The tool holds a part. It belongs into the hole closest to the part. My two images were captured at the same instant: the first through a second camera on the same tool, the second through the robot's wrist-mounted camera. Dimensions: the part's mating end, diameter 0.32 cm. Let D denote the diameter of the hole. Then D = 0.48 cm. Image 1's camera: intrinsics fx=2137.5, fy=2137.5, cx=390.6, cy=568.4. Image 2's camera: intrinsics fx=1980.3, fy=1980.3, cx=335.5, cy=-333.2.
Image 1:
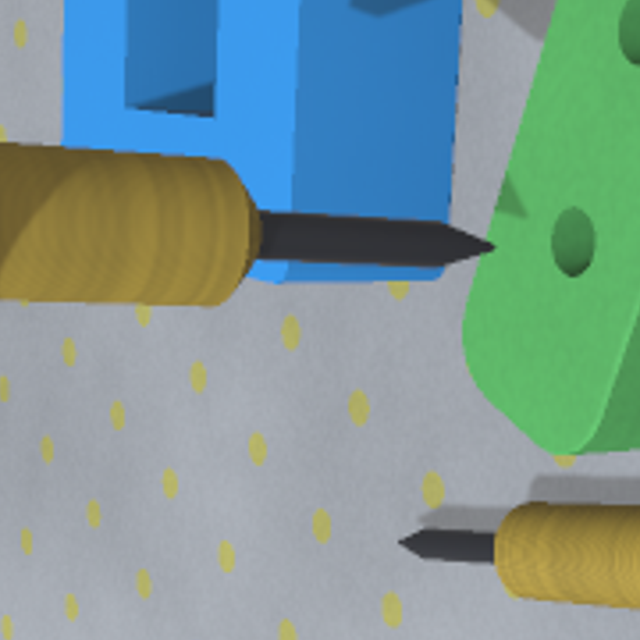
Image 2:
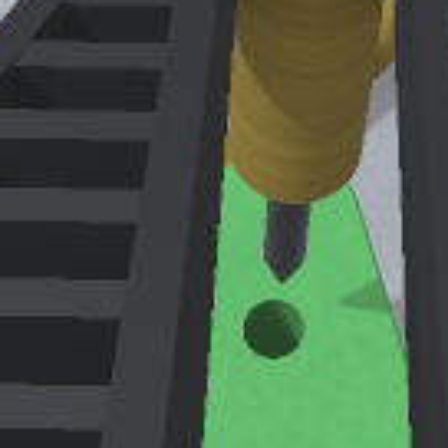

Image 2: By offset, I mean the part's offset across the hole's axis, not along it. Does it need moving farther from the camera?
No.
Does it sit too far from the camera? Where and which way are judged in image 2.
Yes.
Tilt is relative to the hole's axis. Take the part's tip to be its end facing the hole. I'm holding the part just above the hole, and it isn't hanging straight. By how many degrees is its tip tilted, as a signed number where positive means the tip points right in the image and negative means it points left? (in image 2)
-2°
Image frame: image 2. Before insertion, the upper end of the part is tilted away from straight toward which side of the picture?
Right
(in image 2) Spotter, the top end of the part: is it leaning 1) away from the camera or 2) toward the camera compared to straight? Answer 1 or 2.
2
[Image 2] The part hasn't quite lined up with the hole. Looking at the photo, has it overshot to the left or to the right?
It has overshot to the right.
